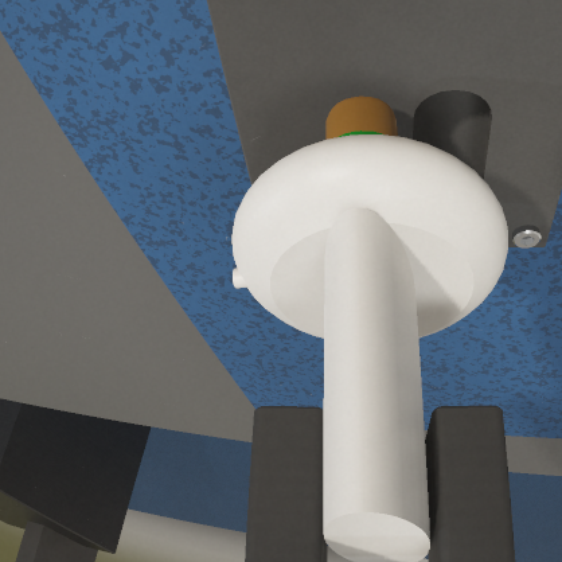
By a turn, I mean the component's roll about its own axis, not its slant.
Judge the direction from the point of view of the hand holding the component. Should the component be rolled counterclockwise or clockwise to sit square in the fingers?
clockwise
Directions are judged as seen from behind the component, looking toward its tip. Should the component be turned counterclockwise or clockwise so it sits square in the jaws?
clockwise
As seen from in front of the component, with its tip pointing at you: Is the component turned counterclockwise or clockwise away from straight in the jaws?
clockwise
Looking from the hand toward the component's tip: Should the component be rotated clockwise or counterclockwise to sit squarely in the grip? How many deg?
clockwise, 7.0°
